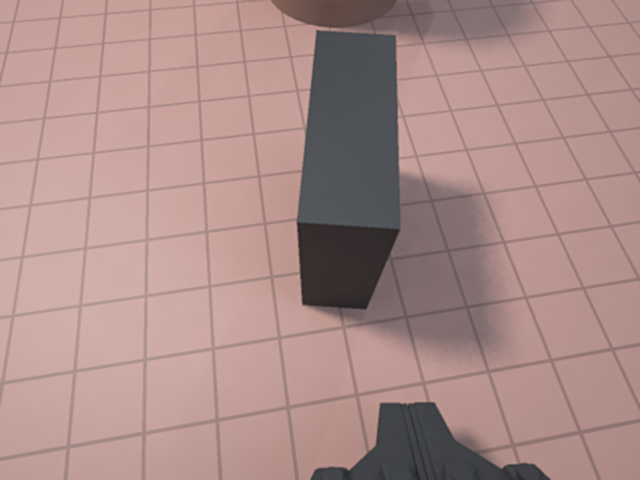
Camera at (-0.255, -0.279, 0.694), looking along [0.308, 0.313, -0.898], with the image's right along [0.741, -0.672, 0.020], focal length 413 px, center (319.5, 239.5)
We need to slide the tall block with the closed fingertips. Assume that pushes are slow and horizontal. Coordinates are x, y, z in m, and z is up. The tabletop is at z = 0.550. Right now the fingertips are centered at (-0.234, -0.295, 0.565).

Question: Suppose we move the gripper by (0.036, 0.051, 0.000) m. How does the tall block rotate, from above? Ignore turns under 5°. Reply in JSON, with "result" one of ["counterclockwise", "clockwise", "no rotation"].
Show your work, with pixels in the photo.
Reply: The push goes from (403, 429) to (365, 235).
In the photo, it goes mostly up.
The center of mass is at (344, 184). Projected to the push's height, it's at (340, 209).
The push's line passes right of the center of mass.
Pushing up, right of the center of mass, turns it counterclockwise.
Answer: {"result": "counterclockwise"}
